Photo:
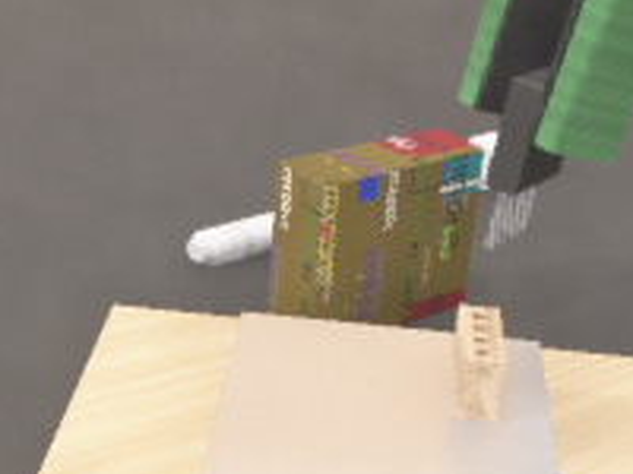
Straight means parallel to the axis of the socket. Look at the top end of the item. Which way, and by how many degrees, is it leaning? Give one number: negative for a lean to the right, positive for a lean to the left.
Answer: -7°

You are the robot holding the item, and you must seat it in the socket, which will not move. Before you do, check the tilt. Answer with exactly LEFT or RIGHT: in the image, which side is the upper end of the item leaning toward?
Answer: RIGHT

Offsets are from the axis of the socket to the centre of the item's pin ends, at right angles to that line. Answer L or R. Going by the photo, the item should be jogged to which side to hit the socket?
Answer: L

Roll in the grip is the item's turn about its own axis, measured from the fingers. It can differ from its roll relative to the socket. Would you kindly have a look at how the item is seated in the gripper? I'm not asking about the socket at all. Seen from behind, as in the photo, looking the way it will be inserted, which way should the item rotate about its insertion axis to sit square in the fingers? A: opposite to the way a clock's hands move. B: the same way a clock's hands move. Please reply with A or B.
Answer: B

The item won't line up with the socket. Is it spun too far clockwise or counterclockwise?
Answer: It's spun 27° too far clockwise.
